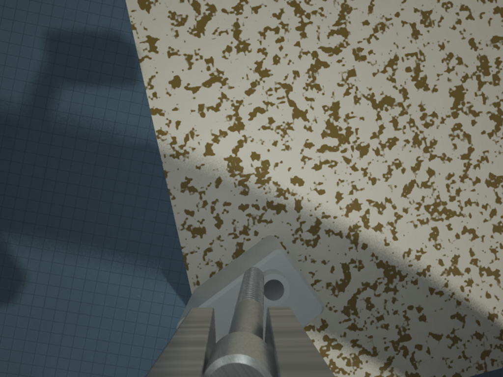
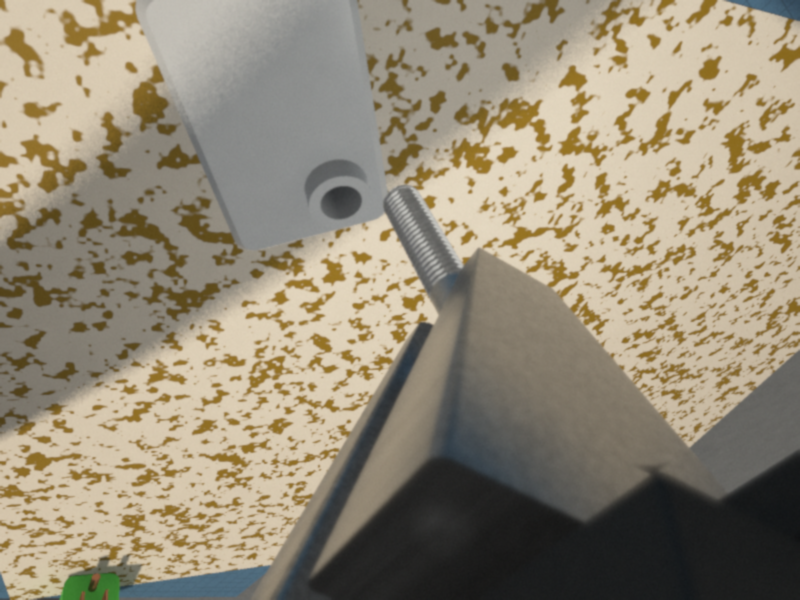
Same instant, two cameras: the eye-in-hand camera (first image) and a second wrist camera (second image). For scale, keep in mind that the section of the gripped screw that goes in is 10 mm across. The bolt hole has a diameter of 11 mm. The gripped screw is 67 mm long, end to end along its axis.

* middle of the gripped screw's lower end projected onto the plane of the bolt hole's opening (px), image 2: [393, 181]
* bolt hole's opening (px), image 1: [273, 290]
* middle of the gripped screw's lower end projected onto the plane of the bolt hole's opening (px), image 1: [253, 271]
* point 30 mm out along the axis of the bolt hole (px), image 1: [284, 322]
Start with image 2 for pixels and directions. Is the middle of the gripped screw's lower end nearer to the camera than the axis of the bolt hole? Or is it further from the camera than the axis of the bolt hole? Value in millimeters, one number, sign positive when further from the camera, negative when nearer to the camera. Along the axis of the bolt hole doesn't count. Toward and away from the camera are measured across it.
-1.1
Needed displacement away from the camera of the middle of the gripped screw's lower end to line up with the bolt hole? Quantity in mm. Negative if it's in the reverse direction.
1.1
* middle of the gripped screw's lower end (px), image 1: [253, 276]
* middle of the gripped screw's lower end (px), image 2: [401, 200]
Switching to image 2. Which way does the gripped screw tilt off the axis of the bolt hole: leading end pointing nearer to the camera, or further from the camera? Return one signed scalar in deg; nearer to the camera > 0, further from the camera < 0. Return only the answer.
-4
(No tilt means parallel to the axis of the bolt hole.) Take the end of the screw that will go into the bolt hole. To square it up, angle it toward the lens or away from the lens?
Toward the lens
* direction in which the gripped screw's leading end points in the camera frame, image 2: [-0.30, -0.66, 0.69]
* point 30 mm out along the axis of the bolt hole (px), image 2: [366, 285]
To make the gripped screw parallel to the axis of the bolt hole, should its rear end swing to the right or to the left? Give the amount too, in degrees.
left, 4°
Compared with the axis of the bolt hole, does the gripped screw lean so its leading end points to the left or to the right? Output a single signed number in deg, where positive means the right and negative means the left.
-4
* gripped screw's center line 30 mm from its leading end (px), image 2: [443, 276]
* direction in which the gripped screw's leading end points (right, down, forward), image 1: [0.06, 0.01, 1.00]
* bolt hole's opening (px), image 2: [341, 203]
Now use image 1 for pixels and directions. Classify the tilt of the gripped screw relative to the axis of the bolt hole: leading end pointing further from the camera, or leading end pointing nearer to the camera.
further
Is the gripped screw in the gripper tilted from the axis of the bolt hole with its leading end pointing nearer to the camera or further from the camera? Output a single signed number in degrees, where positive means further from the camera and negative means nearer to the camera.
2
